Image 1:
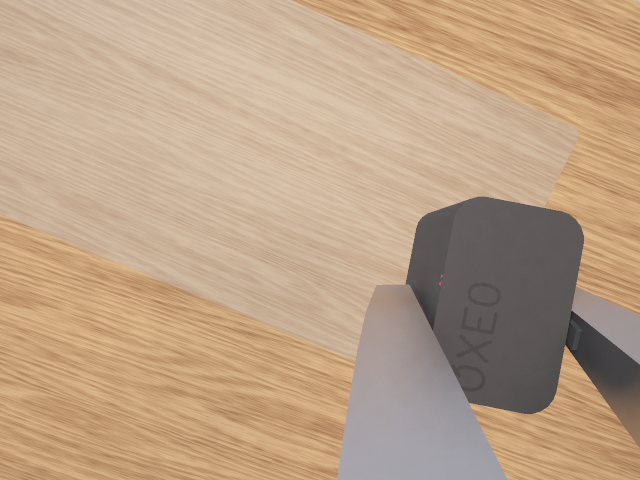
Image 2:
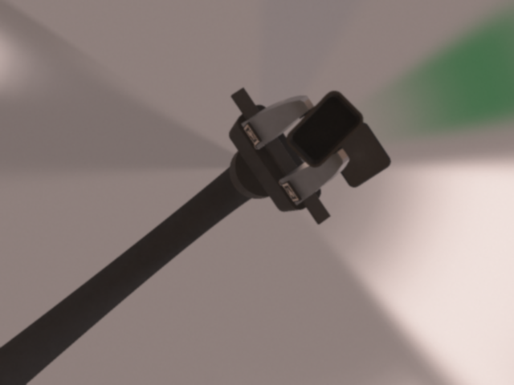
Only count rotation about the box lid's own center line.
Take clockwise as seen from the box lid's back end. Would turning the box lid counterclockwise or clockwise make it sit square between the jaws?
counterclockwise

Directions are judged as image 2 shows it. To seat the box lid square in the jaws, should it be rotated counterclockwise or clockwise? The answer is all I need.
clockwise
